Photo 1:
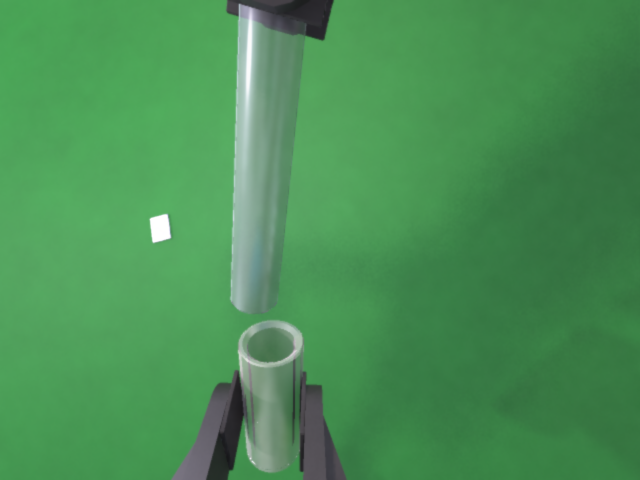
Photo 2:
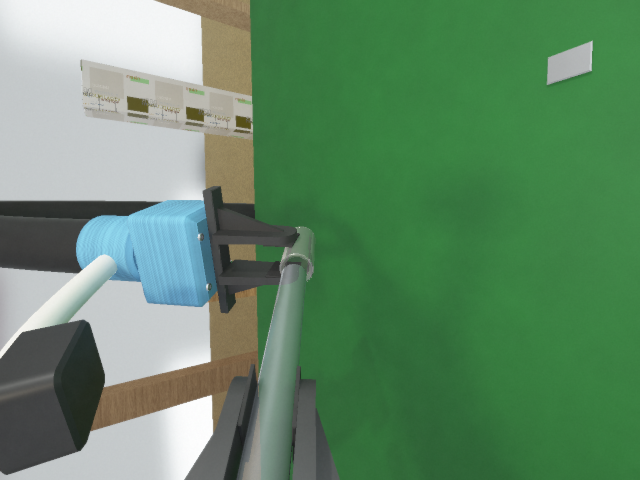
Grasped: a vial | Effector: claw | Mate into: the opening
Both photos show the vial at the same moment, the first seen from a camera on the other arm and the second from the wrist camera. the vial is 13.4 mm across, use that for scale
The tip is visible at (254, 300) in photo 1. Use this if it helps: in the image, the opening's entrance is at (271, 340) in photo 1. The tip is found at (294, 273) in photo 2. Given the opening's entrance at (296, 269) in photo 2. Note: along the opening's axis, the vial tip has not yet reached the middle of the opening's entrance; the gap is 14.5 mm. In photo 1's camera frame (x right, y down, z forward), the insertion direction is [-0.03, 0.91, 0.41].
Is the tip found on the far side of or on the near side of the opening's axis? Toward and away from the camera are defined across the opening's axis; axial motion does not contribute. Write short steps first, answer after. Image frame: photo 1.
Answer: Photo 1: tip at (254, 300), opening at (271, 340)
Photo 2: tip at (294, 273), opening at (296, 269)
Let g be the gap along the axis, d the offset away from photo 1's camera, and s the offset to the right in photo 1
s ≈ -4.6 mm
In photo 1 it looks 11.4 mm out along the axis: 0.74 g + 0.67 d + 0.02 s = 11.4
In photo 2 it looks -0.7 mm across the axis (right is positive): 0.93 d + 0.37 s = -0.7
Solving: g = 14.6 mm, d = 1.1 mm
Answer: Far side

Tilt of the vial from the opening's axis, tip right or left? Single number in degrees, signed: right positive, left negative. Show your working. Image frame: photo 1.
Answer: Tip at (254, 300)
50 mm back along its center line: (266, 119)
If it were straight, that would be at (244, 117)
The difference has a component of 21.7 px right
At about 4.51 px/mm, that's 21.7 / 4.51 = 4.8 mm
Its tail end leans asin(4.8 / 50) = 6° that way, so its tip points left
Answer: -6
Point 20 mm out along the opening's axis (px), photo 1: (270, 285)
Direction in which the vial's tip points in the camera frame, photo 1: [-0.13, 0.90, 0.41]
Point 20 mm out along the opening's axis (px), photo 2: (293, 286)
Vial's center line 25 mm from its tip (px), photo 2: (289, 303)
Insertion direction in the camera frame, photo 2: [0.03, -0.35, 0.94]
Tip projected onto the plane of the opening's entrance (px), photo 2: (296, 262)
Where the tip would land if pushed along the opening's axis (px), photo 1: (256, 339)

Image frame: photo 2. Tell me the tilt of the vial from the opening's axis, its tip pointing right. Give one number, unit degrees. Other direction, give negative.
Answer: -1
